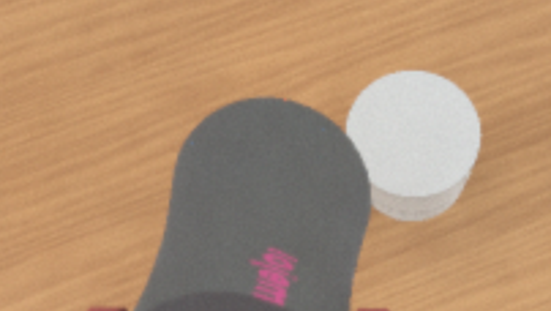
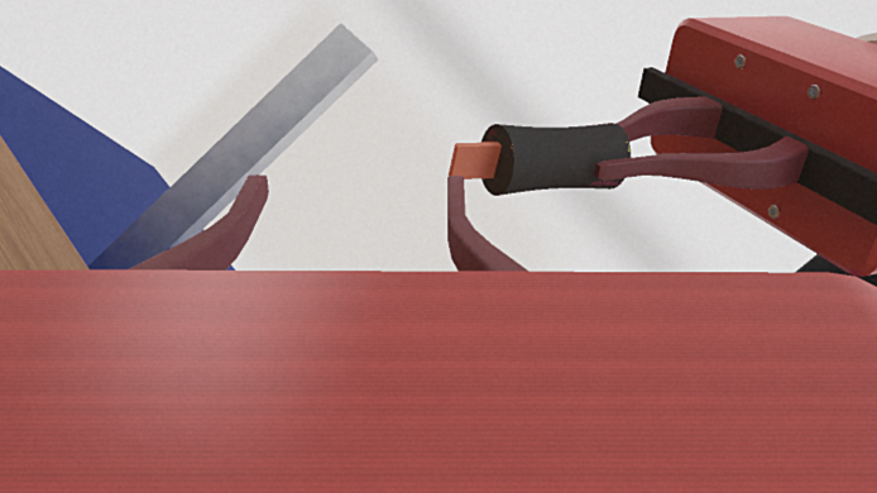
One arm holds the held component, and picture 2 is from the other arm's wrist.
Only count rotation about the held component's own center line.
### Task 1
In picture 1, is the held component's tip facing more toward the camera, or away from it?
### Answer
Away
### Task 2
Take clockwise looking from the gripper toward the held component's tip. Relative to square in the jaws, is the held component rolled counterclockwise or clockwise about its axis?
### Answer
Counterclockwise
